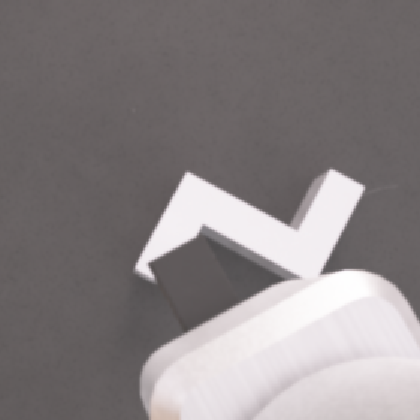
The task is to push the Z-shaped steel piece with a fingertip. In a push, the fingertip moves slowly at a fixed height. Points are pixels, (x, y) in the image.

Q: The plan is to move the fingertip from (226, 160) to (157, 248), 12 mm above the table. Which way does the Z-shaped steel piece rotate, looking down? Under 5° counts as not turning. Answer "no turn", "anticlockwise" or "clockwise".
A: anticlockwise
